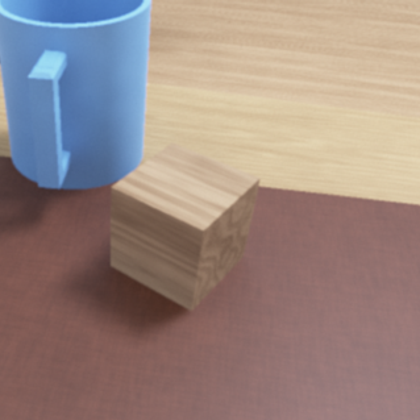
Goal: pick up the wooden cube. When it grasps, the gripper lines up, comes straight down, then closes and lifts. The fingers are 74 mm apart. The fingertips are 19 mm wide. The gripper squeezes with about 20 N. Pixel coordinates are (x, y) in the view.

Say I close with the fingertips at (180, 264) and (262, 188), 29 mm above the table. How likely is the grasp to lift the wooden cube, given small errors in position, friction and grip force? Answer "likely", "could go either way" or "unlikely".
likely
